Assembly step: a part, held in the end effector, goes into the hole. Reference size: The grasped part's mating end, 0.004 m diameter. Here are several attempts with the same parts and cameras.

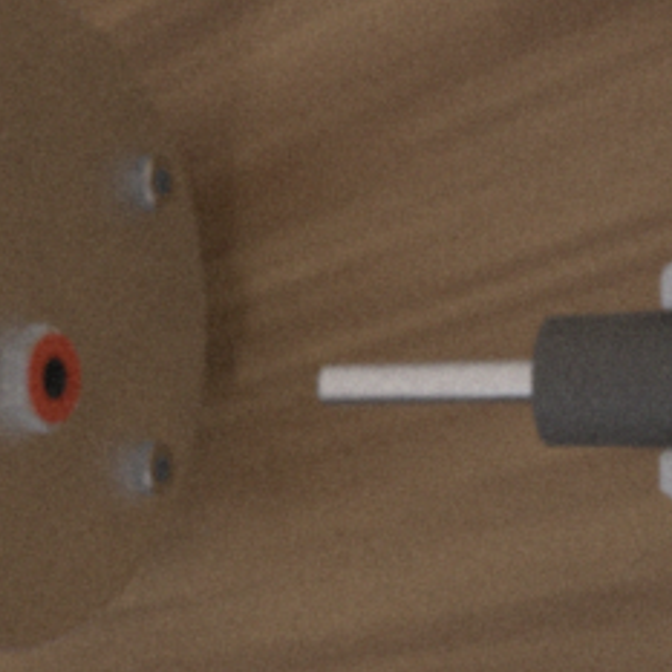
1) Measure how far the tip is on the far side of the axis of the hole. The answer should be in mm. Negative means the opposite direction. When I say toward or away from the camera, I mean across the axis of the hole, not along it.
0.9
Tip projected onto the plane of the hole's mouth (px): [60, 384]

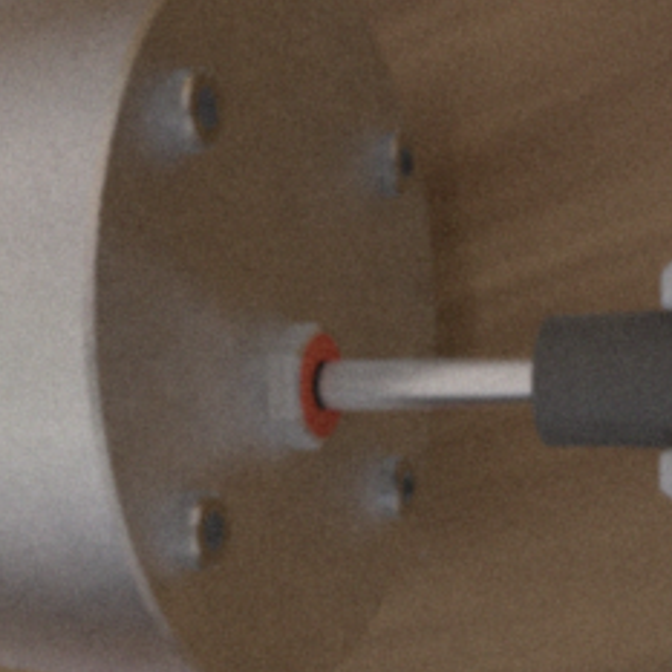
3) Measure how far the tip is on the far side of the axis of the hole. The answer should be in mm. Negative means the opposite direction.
0.0
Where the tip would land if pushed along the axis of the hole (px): [322, 385]

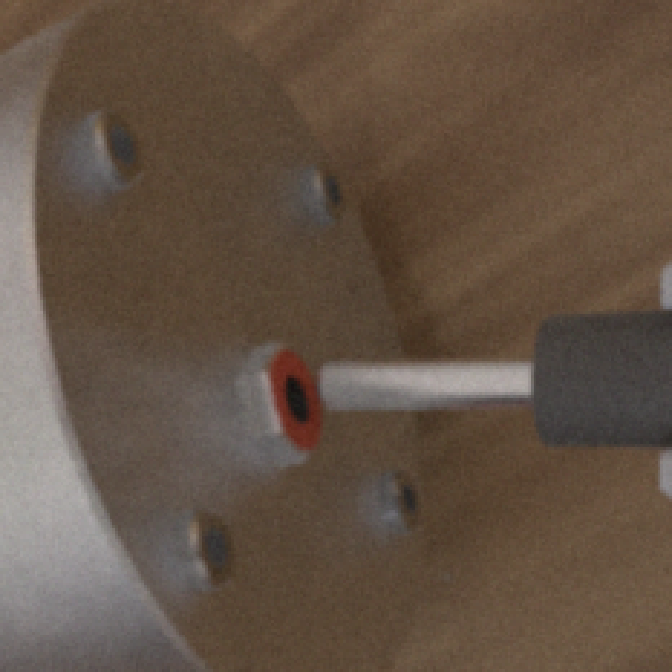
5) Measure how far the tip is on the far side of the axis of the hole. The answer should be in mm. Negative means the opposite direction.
1.1
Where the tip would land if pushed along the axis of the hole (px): [300, 392]

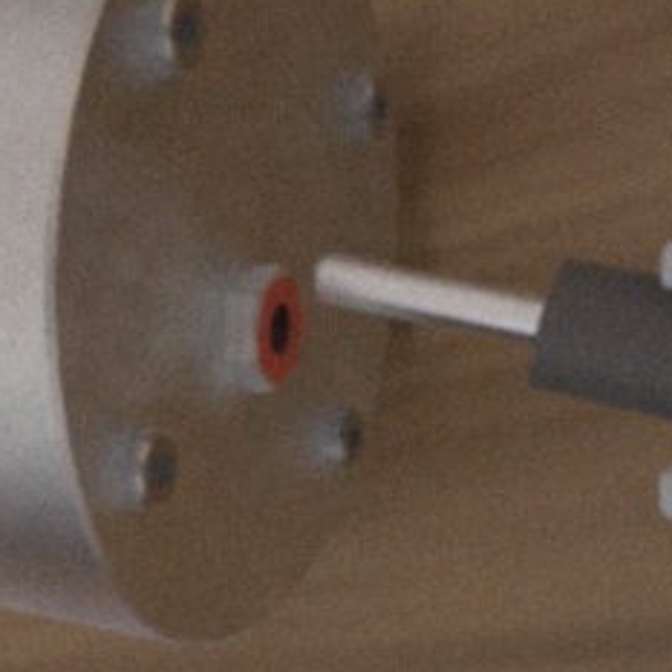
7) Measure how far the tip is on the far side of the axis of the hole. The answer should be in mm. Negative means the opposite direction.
0.7
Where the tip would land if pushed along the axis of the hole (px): [287, 274]

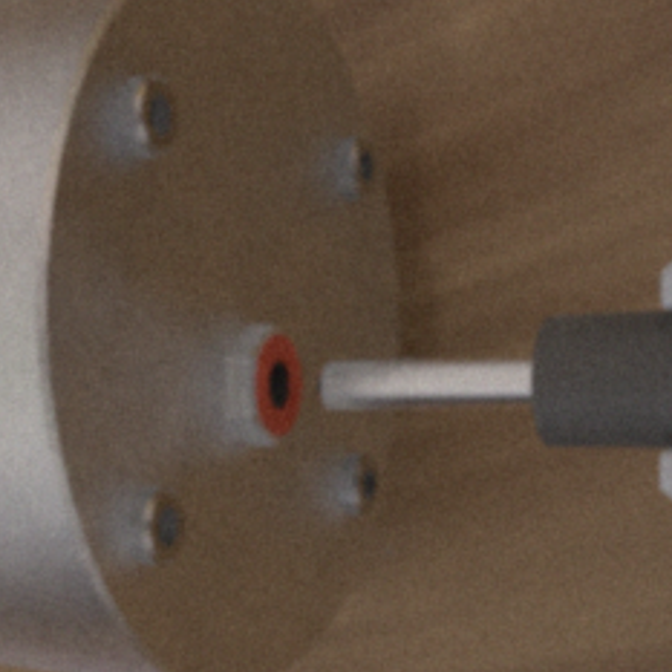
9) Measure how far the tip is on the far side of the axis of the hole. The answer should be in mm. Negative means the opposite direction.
0.1
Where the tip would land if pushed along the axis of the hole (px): [279, 386]

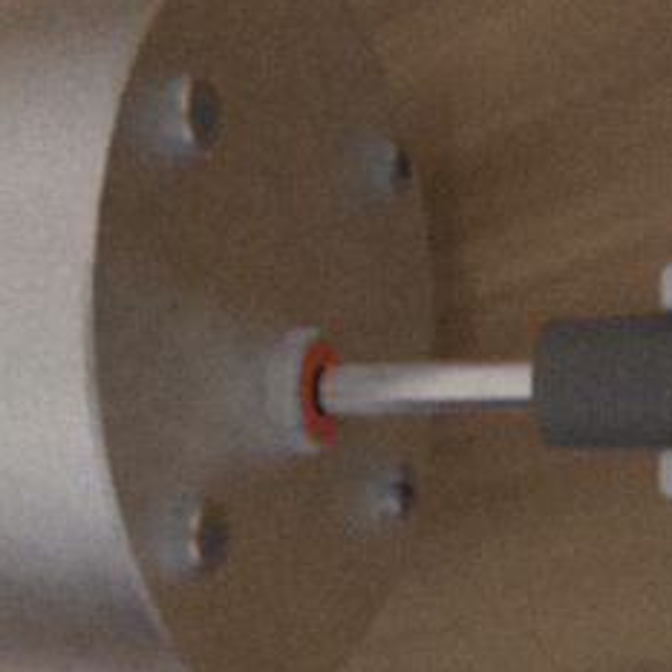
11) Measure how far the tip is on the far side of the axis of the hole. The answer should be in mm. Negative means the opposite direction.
0.1
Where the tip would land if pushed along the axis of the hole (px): [322, 390]

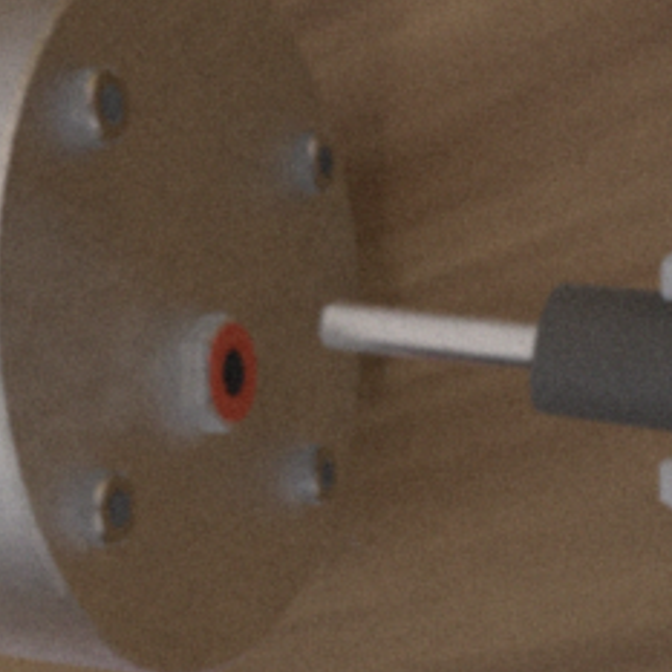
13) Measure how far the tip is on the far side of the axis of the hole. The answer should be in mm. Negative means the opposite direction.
0.5
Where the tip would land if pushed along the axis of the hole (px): [235, 327]

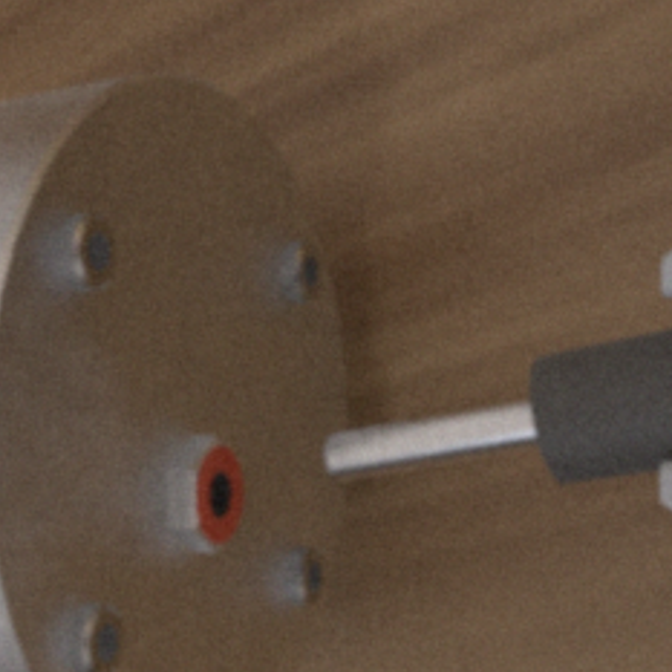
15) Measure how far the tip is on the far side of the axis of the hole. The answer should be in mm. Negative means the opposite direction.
-0.1
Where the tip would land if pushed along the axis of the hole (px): [220, 456]
